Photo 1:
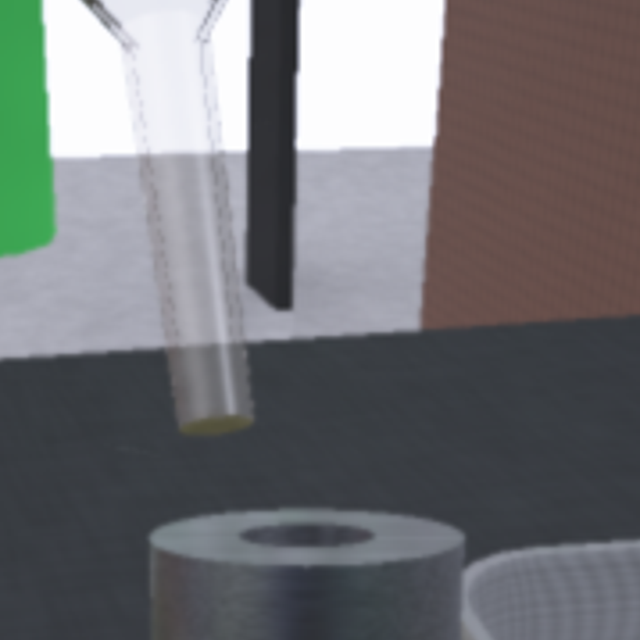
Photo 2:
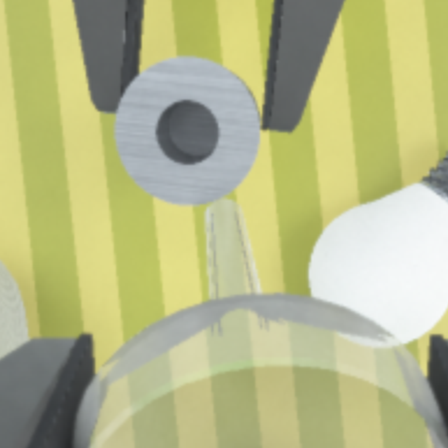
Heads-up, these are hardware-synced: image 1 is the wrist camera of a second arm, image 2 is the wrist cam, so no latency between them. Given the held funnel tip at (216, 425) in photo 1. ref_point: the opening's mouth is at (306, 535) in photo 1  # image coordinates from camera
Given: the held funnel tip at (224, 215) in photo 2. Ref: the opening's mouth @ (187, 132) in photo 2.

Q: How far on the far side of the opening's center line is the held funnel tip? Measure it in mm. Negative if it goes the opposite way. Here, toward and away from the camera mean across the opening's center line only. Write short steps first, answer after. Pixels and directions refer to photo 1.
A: Leading end at (216, 425), opening at (306, 535)
Gap along the axis ≈ 6.1 mm
Pushed straight in, it lands at (217, 509)
Its miss has a component of 25.7 px further from the camera
Scale that way ≈ 2.37 px/mm
Offset = 25.7 / 2.37 = 10.8 mm
Answer: 10.8
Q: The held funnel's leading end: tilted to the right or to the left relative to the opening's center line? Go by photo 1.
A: Right
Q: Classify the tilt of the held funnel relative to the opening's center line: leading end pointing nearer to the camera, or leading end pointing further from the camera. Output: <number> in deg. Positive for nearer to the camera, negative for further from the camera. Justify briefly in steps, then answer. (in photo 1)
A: If it were straight, the held funnel would be seen about 84° from end-on
It's seen about 103° from end-on
Its back end leans 103 - 84 = 19° further from the camera, so its leading end points nearer to the camera
Answer: 19
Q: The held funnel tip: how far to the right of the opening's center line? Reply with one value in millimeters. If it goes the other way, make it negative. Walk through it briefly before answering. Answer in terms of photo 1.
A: Leading end at (216, 425), opening at (306, 535)
Gap along the axis ≈ 6.1 mm
Pushed straight in, it lands at (217, 509)
Its miss has a component of 88.4 px to the left
Scale that way ≈ 14.15 px/mm
Offset = 88.4 / 14.15 = 6.2 mm
Answer: -6.2
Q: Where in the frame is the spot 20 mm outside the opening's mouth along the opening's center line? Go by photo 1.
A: (306, 219)
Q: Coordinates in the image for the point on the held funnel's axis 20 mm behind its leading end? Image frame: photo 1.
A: (180, 154)
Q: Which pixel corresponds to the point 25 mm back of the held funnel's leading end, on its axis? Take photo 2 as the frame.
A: (237, 310)
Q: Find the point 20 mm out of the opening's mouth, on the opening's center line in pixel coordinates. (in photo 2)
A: (175, 140)
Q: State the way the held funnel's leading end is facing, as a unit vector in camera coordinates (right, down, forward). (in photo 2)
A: [-0.09, -0.58, 0.81]
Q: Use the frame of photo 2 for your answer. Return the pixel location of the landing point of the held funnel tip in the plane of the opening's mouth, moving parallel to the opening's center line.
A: (225, 210)
